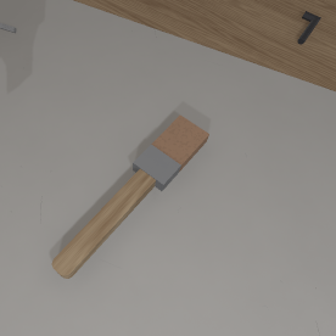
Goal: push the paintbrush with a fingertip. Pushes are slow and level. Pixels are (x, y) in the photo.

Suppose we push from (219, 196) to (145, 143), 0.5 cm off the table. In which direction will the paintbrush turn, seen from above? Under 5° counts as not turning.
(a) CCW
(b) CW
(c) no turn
a
